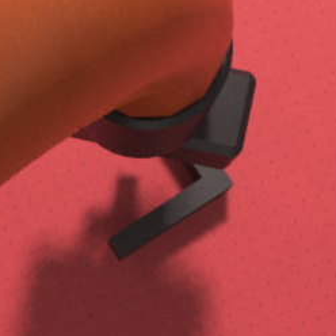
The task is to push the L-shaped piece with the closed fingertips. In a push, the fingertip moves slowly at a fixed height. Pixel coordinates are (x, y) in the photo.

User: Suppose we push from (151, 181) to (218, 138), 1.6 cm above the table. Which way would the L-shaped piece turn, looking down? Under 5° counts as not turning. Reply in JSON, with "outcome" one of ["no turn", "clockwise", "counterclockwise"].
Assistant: {"outcome": "clockwise"}
